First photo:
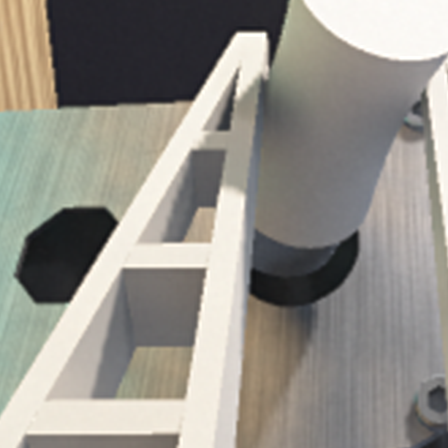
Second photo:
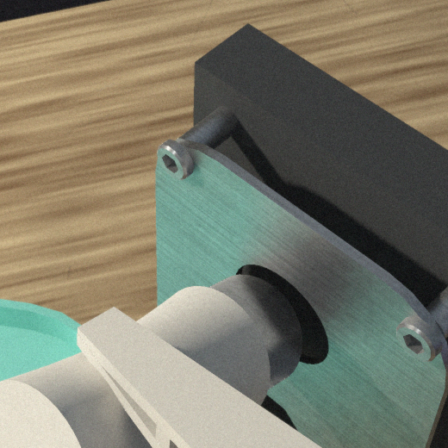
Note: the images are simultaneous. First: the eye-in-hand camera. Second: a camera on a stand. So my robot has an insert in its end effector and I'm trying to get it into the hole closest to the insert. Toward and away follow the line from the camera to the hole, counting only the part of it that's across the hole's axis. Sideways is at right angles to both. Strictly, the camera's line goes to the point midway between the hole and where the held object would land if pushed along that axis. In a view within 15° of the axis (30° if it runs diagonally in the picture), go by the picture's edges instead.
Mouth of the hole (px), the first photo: (294,244)
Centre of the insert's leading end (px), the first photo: (280,221)
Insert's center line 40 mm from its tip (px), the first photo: (357,47)
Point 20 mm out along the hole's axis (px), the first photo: (278,163)
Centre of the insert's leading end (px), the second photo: (257,327)
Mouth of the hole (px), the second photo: (280,314)
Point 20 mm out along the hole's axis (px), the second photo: (195,389)
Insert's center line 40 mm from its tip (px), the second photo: (87,424)
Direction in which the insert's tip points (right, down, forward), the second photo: [0.70, -0.28, 0.66]
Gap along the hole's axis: 3.4 mm
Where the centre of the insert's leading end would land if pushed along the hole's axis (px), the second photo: (271,314)
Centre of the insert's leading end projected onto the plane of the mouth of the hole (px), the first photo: (282,233)
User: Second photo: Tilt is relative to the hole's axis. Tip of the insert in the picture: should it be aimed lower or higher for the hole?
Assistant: higher
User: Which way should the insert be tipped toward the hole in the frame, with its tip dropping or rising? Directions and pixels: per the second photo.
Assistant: rising
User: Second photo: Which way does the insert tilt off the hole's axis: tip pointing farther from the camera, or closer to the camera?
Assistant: Farther
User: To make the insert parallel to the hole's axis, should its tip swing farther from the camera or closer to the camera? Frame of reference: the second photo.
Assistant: Closer
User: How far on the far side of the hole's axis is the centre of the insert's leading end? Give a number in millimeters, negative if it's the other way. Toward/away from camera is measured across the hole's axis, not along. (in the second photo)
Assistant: 2.5
